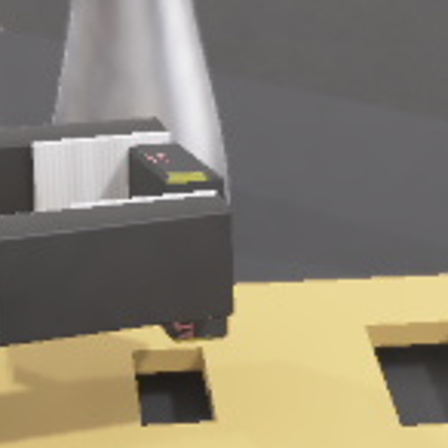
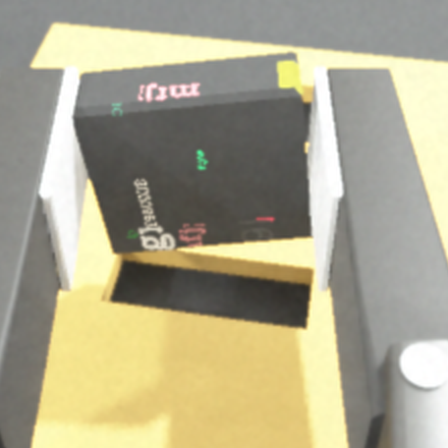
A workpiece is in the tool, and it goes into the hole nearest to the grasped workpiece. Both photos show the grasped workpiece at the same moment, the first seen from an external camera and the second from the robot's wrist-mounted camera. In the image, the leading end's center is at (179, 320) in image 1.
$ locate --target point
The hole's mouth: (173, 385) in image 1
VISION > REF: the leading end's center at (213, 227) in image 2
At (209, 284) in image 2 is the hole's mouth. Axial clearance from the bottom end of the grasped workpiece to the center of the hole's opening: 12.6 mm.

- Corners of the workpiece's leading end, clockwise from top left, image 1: (139, 303), (182, 299), (222, 338), (176, 343)
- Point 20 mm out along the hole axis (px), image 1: (169, 281)
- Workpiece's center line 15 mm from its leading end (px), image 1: (176, 238)
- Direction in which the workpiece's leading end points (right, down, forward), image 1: [-0.02, 0.96, 0.27]
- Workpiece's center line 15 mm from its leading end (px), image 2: (200, 156)
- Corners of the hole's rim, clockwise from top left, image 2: (120, 242), (315, 267), (307, 330), (100, 301)
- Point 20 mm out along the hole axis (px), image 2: (208, 200)
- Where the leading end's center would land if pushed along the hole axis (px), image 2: (213, 277)
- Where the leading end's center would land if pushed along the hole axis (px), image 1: (181, 385)
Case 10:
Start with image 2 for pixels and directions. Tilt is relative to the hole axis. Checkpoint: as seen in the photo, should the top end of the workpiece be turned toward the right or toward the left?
right
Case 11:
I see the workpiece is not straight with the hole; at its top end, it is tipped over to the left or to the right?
It is tipped to the left.
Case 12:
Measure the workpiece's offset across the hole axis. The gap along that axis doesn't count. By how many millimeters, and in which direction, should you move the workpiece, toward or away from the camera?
1.4 mm toward the camera
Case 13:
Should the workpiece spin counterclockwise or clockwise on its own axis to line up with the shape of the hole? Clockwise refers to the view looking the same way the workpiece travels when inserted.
Clockwise
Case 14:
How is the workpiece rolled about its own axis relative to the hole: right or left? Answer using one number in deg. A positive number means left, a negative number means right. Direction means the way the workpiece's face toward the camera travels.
-10
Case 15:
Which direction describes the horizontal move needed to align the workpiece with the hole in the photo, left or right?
Left
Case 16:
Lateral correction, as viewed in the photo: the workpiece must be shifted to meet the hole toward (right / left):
Left
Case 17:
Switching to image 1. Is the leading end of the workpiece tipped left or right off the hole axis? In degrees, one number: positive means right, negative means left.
0
